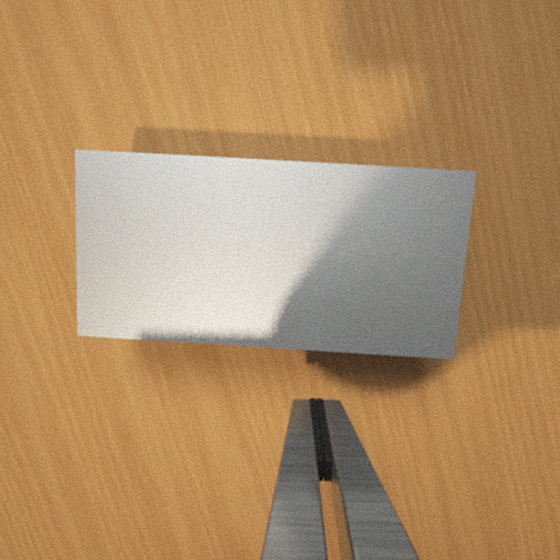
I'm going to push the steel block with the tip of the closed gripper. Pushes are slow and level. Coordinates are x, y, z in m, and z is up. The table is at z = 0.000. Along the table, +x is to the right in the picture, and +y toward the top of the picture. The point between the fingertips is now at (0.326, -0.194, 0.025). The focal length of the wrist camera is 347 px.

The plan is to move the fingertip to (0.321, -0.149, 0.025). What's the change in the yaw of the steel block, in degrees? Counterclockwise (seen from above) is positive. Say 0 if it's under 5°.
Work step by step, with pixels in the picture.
The push goes from (315, 407) to (300, 276).
In the picture, it goes mostly up.
The center of mass is at (271, 254).
The push's line passes right of the center of mass.
Pushing up, right of the center of mass, turns it counterclockwise.
Answer: 8
